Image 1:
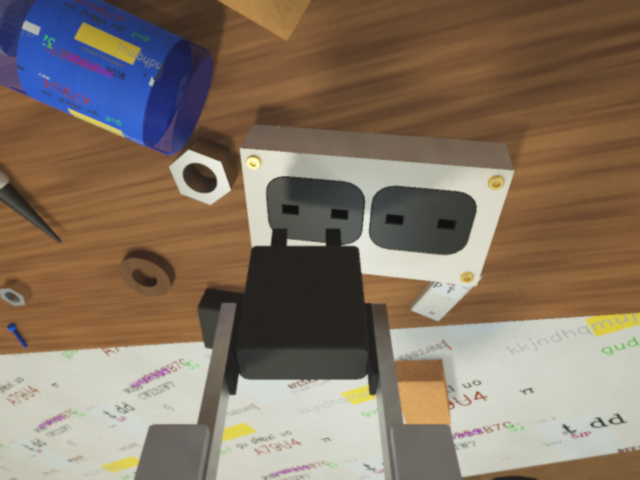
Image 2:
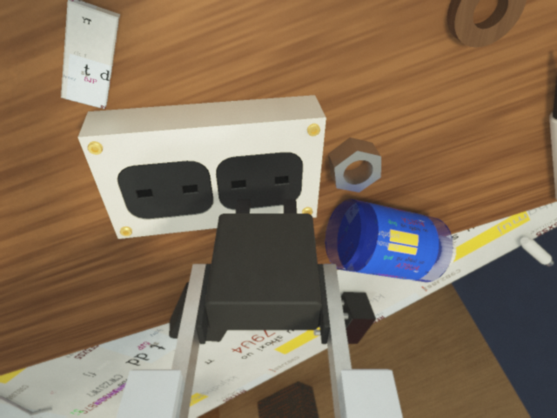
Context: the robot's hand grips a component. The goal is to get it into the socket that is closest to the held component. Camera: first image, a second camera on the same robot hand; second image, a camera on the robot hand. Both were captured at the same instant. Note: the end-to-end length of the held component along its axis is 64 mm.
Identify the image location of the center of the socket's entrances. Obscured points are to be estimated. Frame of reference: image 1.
(314, 212)

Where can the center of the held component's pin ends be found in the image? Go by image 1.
(306, 231)

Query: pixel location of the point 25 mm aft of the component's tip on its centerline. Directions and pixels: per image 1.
(305, 274)

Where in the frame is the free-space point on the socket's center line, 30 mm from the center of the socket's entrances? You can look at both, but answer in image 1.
(302, 257)

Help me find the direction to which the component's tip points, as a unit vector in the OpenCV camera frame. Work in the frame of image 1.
[0.00, -0.66, 0.75]

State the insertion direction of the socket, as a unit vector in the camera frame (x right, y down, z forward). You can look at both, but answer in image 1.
[0.16, -0.64, 0.75]

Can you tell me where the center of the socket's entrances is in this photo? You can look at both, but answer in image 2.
(260, 182)

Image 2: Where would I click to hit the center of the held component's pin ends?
(266, 201)

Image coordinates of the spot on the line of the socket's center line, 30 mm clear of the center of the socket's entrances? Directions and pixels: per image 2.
(268, 224)

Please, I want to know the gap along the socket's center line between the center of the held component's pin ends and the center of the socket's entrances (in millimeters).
14.3

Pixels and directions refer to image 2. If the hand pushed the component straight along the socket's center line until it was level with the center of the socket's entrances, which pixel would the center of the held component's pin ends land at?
(262, 182)

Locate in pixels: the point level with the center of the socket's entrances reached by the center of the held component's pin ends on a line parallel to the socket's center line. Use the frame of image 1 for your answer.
(312, 211)

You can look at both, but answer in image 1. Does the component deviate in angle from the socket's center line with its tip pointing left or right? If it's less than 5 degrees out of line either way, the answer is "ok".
Left

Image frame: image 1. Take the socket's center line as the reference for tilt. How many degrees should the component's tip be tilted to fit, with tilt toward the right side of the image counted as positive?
9°

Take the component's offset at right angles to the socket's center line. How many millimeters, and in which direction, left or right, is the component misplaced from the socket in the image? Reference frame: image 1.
1.2 mm, left

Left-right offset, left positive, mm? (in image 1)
1.2 mm

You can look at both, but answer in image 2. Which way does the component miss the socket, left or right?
right

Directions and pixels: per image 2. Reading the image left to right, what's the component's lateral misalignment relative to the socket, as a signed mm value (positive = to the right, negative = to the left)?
+1.2 mm
